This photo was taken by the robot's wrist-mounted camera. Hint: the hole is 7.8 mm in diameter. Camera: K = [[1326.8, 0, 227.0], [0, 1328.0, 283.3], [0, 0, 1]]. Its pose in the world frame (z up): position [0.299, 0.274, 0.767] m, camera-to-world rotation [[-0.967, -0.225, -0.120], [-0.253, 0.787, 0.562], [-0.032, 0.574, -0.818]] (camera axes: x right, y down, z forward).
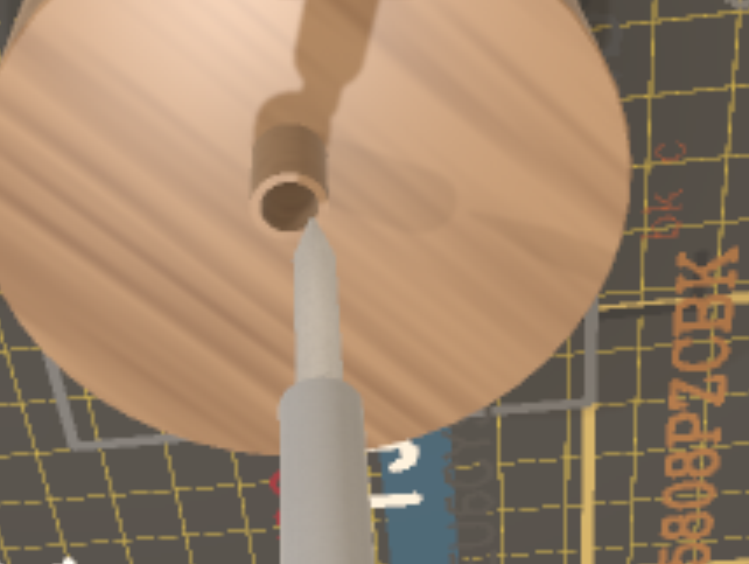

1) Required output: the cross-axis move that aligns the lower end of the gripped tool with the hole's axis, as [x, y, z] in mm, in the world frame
[2.9, 0.8, 0.0]
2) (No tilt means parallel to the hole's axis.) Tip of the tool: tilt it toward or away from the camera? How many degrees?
Away, 6°
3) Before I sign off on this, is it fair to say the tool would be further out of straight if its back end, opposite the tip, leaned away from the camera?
Yes
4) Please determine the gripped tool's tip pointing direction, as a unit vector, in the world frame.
[0.04, -0.10, -0.99]
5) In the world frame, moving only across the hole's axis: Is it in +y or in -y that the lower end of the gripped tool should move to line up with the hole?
+y
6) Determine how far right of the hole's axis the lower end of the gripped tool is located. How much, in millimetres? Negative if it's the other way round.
3.0
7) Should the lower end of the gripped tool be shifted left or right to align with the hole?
Left
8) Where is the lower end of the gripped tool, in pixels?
(312, 219)
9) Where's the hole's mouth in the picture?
(289, 207)
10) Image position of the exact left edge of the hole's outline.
(260, 208)
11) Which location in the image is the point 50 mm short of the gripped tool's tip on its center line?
(325, 520)
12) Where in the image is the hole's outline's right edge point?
(318, 206)
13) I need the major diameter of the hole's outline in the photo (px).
58 px
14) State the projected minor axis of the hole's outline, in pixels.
50 px
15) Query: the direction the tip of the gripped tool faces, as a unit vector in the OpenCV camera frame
[0.02, -0.66, 0.75]
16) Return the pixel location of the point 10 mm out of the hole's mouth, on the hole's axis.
(289, 248)
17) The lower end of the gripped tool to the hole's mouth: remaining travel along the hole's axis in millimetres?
3.0 mm
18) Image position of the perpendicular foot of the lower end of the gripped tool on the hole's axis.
(289, 219)
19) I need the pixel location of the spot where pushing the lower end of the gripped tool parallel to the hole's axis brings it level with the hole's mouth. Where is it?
(312, 207)
